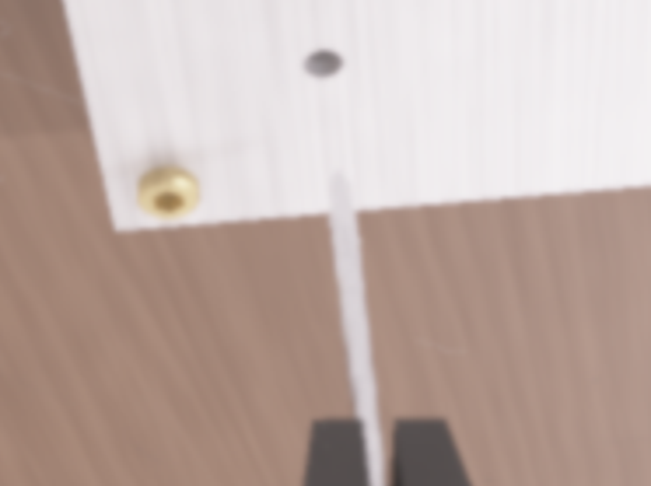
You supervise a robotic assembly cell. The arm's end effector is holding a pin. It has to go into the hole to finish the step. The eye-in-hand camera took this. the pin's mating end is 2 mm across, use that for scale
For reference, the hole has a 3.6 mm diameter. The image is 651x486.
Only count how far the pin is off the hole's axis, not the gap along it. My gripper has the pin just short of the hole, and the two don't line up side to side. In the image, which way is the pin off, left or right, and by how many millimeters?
Right, 1 mm

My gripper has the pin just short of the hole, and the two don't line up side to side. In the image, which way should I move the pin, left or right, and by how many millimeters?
Left, 1 mm

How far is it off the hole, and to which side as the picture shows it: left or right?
1 mm to the right

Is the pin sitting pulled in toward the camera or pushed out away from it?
Pushed out away from the camera, 5 mm.

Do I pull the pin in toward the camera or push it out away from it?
Pull it in toward the camera, 5 mm.

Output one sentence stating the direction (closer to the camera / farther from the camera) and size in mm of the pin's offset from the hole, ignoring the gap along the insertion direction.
The pin is 5 mm farther from the camera.

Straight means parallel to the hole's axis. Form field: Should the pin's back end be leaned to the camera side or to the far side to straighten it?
The back end should be leaned 21.7° to the far side.

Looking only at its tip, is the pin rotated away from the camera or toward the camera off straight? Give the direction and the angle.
Away from the camera, 21.7°

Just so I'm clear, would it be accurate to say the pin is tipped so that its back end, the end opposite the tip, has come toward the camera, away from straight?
Yes
